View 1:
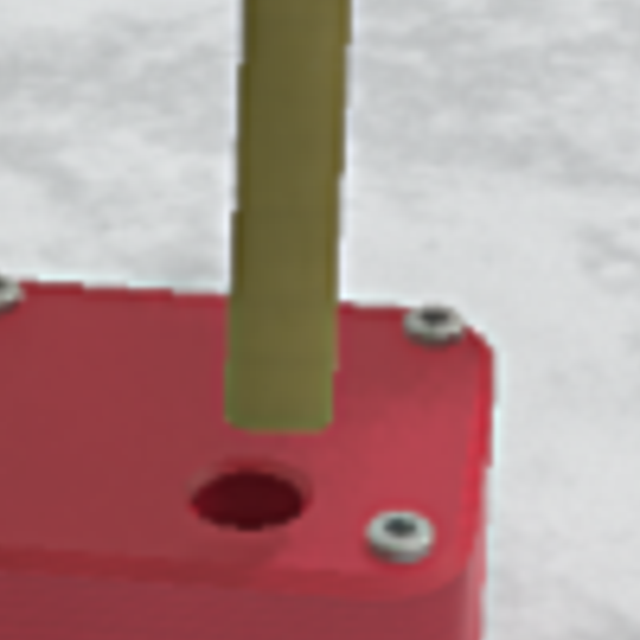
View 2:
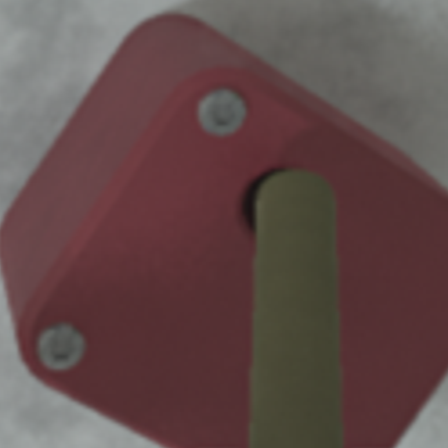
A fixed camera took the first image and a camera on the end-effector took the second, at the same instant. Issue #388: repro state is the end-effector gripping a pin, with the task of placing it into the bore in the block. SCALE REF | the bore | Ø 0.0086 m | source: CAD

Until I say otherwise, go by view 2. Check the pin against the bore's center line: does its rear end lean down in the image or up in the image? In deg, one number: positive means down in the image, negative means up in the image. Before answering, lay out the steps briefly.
Leading end at [296, 196]
30 mm back along its center line: [296, 402]
If it were straight, that would be at [383, 297]
The difference has a component of 109.2 px down in the image
At about 10.28 px/mm, that's 109.2 / 10.28 = 10.6 mm
Its rear end leans asin(10.6 / 30) = 21° that way, so its leading end points up in the image
Answer: 21
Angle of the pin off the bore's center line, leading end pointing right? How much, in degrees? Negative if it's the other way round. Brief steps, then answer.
Leading end at [296, 196]
30 mm back along its center line: [296, 402]
If it were straight, that would be at [383, 297]
The difference has a component of 77.6 px left
At about 10.83 px/mm, that's 77.6 / 10.83 = 7.2 mm
Its rear end leans asin(7.2 / 30) = 14° that way, so its leading end points right
Answer: 14
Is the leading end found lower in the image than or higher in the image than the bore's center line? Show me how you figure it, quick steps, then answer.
Leading end at [296, 196], bore at [281, 206]
Gap along the axis ≈ 8.0 mm
Pushed straight in, it lands at [277, 174]
Its miss has a component of 32.1 px up in the image
Scale that way ≈ 8.49 px/mm
Offset = 32.1 / 8.49 = 3.8 mm
Answer: higher
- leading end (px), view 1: [277, 427]
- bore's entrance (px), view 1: [248, 492]
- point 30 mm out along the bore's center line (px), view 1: [249, 147]
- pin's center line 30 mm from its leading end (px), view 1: [295, 24]
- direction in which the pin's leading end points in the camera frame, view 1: [-0.05, 0.98, 0.17]
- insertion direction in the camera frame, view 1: [-0.03, 0.82, 0.58]
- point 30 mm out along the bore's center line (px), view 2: [360, 304]
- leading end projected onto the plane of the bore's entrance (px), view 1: [276, 515]
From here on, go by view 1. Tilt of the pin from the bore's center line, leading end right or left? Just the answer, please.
left
